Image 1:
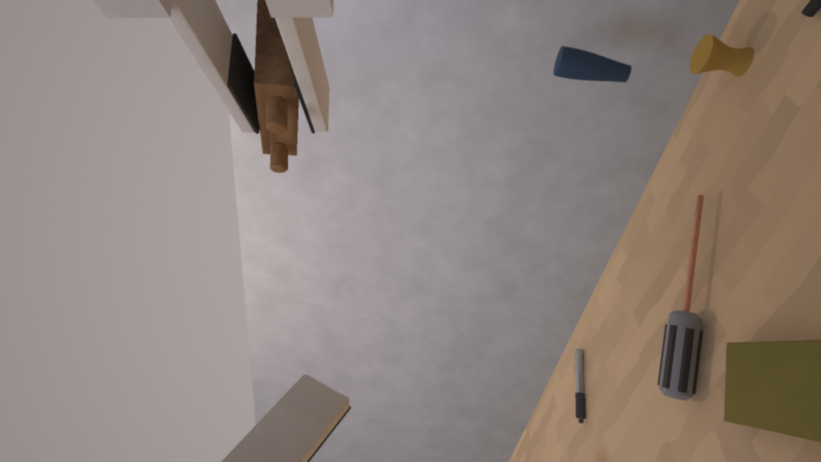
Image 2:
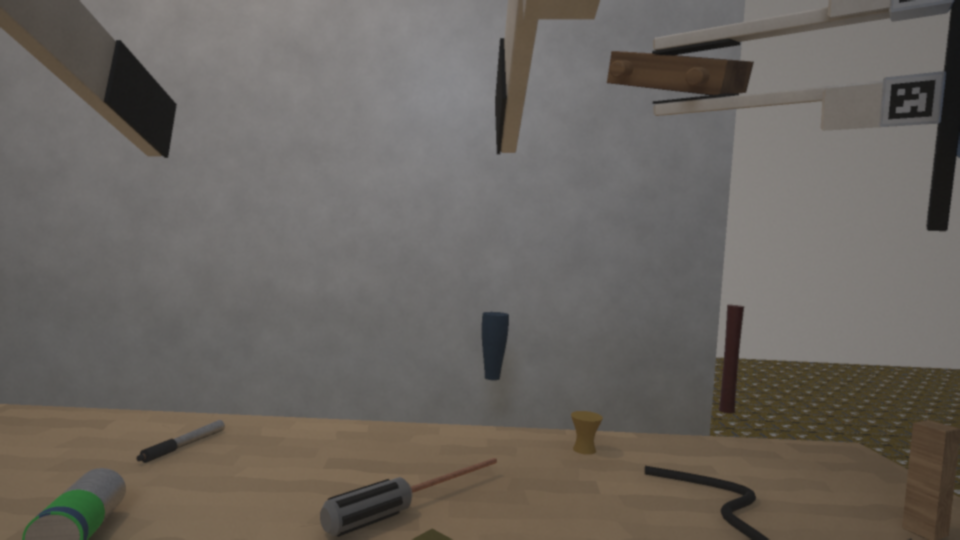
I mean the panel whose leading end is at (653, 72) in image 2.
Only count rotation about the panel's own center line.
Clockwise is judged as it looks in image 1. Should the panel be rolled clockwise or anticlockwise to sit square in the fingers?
anticlockwise
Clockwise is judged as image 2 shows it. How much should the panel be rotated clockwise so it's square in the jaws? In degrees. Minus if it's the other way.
-13
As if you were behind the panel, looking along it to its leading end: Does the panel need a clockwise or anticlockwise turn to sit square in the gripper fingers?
clockwise
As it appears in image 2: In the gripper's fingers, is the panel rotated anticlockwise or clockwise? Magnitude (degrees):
13 deg clockwise
